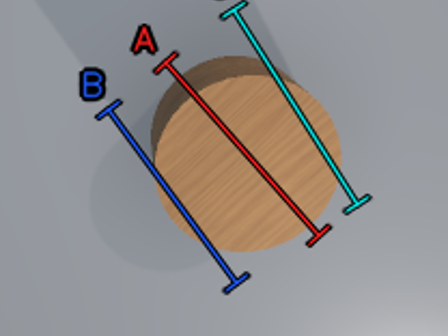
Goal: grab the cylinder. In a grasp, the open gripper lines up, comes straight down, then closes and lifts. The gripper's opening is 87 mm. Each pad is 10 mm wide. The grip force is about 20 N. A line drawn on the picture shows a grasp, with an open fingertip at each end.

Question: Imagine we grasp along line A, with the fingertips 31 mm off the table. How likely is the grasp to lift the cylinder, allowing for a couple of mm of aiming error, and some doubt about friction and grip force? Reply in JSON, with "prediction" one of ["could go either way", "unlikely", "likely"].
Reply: {"prediction": "likely"}
